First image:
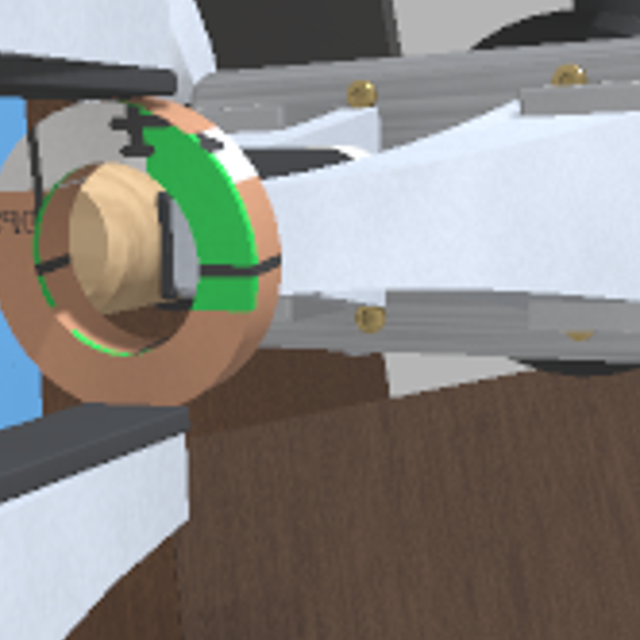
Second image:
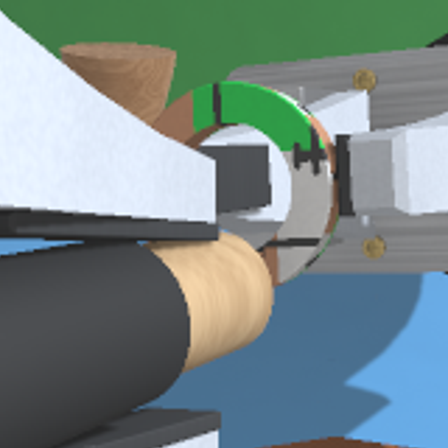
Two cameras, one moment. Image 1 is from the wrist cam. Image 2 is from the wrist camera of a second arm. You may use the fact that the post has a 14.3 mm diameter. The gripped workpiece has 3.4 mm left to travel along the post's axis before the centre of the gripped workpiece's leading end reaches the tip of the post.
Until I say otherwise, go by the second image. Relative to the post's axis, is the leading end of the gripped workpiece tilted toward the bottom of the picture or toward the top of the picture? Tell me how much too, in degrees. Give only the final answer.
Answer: 2 degrees up
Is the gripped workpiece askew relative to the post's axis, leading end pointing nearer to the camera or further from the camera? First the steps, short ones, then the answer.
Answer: Leading end at (228,189)
10 mm back along its center line: (256,189)
If it were straight, that would be at (265,184)
The difference has a component of 9.2 px further from the camera
At about 6.89 px/mm, that's 9.2 / 6.89 = 1.3 mm
Its tail end leans asin(1.3 / 10) = 7° that way, so its leading end points nearer to the camera
Answer: Nearer
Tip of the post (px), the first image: (52,244)
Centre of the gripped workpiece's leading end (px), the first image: (146,247)
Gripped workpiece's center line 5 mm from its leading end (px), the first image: (113,259)
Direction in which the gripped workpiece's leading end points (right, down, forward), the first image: [0.46, -0.14, 0.88]
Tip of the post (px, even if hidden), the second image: (223,290)
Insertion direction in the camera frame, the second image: [-0.40, 0.11, -0.91]
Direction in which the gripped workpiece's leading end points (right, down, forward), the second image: [-0.28, 0.06, -0.96]
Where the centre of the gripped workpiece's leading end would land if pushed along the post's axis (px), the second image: (214,190)
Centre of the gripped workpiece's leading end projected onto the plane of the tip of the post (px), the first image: (166,244)
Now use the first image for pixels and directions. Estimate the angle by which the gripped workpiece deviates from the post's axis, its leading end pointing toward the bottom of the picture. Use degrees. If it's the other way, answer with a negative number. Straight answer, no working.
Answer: -7
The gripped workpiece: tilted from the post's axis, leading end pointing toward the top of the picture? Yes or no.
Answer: Yes
